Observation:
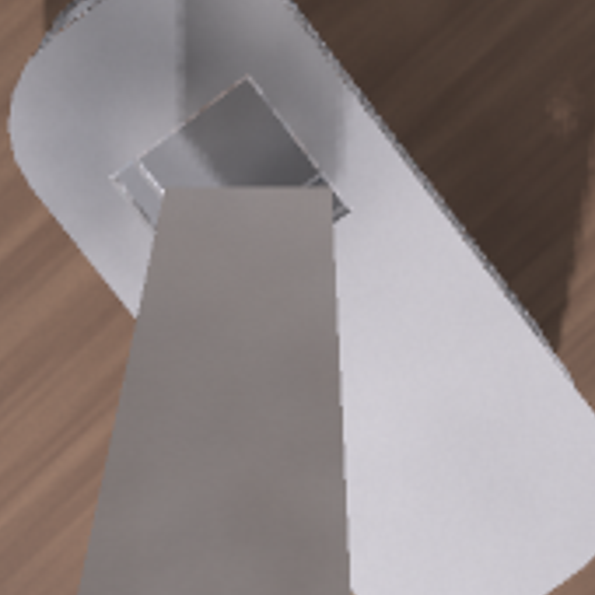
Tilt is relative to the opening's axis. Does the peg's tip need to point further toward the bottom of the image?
Yes

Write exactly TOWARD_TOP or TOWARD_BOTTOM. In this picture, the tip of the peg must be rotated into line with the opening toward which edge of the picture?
TOWARD_BOTTOM

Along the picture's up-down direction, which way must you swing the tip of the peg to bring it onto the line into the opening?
Downward

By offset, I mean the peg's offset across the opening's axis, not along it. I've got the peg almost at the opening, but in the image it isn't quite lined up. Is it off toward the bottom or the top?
bottom

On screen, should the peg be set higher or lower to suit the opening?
higher

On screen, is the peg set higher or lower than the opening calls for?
lower

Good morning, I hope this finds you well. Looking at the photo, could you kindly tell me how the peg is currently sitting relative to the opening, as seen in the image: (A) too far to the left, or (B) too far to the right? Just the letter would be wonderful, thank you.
B

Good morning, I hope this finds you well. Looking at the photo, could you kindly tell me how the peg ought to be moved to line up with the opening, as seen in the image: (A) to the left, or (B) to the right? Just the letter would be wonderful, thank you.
A

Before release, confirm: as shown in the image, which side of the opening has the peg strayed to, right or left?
Right

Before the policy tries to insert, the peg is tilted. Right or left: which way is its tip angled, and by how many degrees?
Right, 4 degrees
